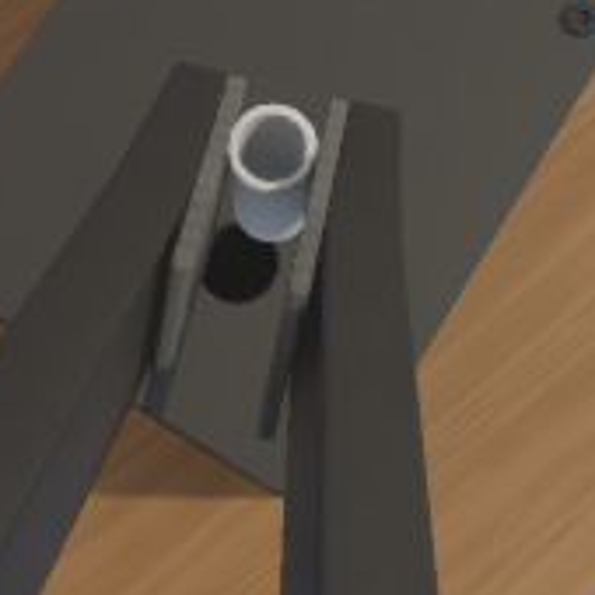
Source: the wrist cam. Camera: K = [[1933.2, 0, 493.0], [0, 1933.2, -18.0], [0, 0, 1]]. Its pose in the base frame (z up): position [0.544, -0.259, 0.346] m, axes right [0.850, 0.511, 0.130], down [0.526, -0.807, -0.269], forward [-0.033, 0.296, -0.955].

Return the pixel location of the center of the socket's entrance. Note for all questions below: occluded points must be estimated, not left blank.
(237, 262)

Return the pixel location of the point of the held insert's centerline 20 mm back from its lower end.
(272, 168)

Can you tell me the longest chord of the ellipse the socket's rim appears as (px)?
80

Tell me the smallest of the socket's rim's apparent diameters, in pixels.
78

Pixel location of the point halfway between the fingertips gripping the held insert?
(273, 160)

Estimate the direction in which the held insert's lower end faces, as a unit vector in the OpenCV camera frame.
[-0.11, 0.28, 0.95]

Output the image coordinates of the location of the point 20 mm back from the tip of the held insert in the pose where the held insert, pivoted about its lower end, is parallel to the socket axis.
(276, 170)

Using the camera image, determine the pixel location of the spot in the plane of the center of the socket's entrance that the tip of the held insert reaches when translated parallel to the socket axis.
(263, 272)

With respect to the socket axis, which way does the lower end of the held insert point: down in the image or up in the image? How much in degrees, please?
0.5° down

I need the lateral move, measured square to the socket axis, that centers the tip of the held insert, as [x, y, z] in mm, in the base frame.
[-3.7, -0.7, 0.0]

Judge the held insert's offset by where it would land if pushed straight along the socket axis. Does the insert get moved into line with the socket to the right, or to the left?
left

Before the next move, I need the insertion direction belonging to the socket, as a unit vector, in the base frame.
[0.00, 0.00, -1.00]

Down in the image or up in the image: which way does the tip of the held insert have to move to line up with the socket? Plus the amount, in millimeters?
1 mm up

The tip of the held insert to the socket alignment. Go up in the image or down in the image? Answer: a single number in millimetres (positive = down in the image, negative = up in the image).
-1

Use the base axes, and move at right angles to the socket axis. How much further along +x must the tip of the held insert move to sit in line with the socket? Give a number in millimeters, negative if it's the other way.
-4
